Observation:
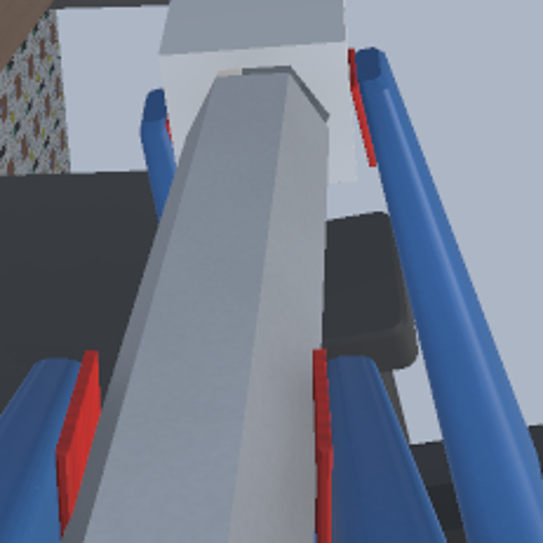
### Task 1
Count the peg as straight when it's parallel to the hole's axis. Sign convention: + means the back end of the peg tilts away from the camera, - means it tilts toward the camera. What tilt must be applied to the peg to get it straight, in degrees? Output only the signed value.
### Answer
+8

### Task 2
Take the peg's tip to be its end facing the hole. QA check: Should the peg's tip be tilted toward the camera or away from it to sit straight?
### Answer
The tip should be tilted 8° toward the camera.

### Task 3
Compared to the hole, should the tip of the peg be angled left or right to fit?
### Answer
Left.

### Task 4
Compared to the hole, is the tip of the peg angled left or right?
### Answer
Right.

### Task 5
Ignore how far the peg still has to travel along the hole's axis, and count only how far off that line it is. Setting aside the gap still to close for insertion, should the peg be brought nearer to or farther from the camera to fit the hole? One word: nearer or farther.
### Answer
farther
